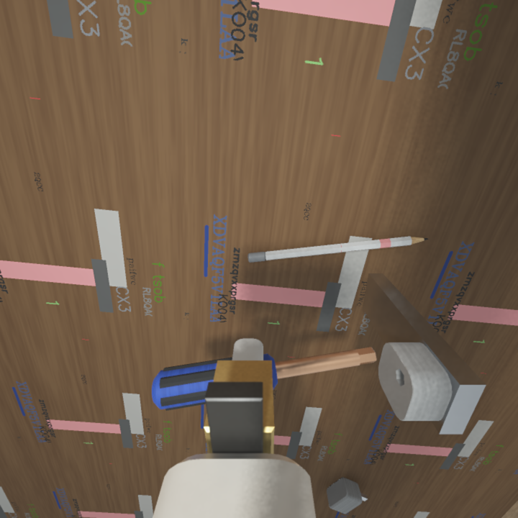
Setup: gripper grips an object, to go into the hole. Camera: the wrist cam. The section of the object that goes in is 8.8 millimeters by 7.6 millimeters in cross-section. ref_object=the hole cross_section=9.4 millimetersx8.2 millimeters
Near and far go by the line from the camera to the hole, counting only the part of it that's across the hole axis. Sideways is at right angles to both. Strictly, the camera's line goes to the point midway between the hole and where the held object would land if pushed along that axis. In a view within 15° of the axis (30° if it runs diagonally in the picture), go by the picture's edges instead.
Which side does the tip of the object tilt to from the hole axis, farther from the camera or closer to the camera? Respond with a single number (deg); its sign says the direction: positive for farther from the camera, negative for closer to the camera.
2
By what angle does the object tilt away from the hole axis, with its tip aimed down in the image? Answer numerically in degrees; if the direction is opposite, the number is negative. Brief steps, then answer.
Tip at [373, 354]
50 mm back along its center line: [288, 368]
If it were straight, that would be at [286, 354]
The difference has a component of 14.0 px down in the image
At about 1.89 px/mm, that's 14.0 / 1.89 = 7.4 mm
Its rear end leans asin(7.4 / 50) = 9° that way, so its tip points up in the image
Answer: -9
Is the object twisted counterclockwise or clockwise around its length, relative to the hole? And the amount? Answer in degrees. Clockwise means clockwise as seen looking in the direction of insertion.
Hard to tell from this view: somewhere between 11° clockwise and 18° counterclockwise. A closer look or another angle would help.
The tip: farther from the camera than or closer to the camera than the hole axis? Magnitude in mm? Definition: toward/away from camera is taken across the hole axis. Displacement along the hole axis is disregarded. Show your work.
Tip at [373, 354], hole at [400, 377]
Gap along the axis ≈ 10.9 mm
Pushed straight in, it lands at [392, 354]
Its miss has a component of 3.9 px farther from the camera
Scale that way ≈ 0.84 px/mm
Offset = 3.9 / 0.84 = 4.6 mm
Answer: Farther, 4.6 mm
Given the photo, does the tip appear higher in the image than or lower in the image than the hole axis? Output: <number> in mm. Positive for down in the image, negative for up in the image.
-11.8
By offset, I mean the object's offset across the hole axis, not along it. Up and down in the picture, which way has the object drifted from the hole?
Up
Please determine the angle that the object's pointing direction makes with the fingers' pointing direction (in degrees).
82°
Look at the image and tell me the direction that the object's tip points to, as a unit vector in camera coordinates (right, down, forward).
[0.99, -0.12, 0.09]
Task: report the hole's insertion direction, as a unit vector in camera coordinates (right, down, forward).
[1.00, 0.00, 0.00]
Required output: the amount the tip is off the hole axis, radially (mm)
12.7 mm
